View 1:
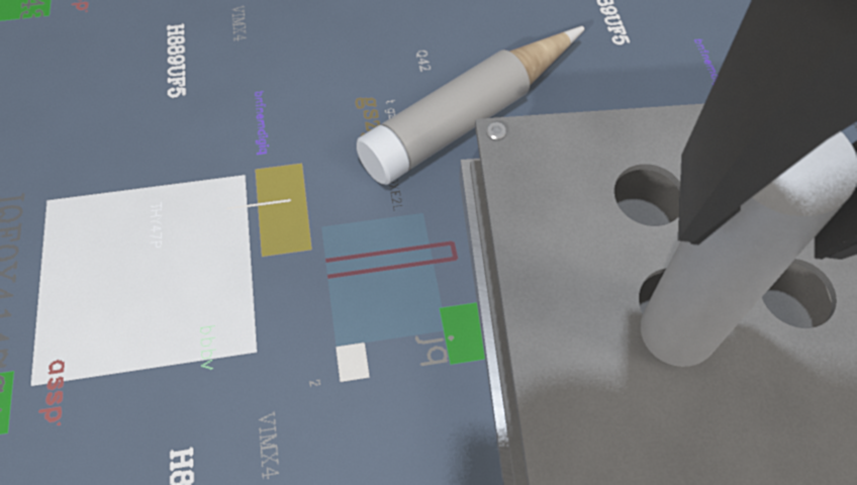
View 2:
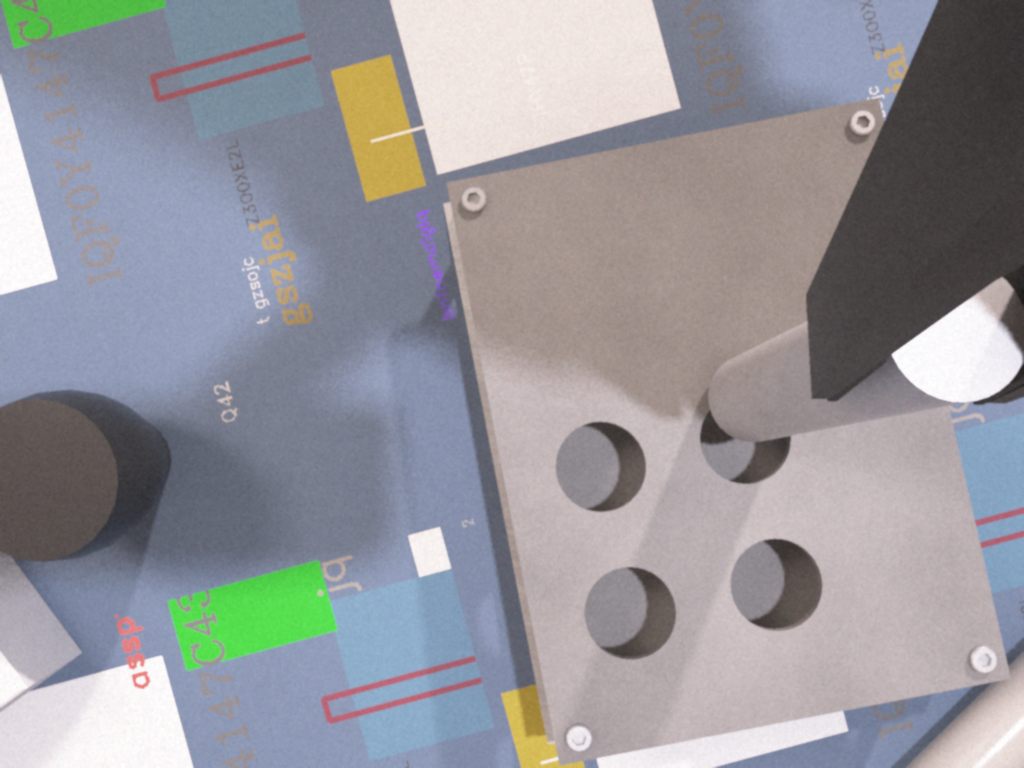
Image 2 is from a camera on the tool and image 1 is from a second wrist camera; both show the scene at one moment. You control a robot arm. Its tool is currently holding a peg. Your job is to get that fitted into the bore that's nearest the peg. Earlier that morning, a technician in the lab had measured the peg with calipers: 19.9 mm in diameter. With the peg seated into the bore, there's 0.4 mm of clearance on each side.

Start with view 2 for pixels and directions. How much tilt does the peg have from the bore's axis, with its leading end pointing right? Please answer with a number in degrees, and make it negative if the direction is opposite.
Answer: -5
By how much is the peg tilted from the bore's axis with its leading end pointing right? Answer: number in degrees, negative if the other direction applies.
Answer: -5
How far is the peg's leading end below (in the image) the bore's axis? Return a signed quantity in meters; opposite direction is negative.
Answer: -0.009
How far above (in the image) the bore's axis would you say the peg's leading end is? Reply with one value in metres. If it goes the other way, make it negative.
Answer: +0.009
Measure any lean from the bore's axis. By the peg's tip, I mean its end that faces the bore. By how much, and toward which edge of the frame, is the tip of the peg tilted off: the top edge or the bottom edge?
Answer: 3° toward the bottom edge
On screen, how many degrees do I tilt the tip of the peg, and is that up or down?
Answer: 3°, up
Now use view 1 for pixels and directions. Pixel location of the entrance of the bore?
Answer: [677, 302]
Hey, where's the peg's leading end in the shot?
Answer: [679, 329]
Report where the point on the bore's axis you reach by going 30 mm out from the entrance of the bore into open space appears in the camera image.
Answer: [714, 254]
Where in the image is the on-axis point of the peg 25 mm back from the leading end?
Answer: [702, 295]
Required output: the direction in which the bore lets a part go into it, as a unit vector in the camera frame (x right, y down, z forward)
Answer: [-0.02, 0.45, 0.89]
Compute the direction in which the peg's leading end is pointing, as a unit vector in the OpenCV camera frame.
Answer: [0.07, 0.41, 0.91]
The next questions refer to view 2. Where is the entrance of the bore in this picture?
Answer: [745, 438]
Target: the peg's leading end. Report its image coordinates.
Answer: [751, 398]
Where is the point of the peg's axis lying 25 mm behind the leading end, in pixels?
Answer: [791, 384]
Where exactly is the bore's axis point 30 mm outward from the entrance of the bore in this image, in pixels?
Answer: [779, 436]
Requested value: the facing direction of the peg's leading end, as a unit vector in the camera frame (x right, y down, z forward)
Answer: [-0.07, 0.12, 0.99]
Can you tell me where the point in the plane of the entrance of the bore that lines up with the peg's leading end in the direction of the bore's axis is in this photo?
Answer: [748, 398]
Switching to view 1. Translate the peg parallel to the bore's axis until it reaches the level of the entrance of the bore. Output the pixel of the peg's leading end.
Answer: [675, 334]
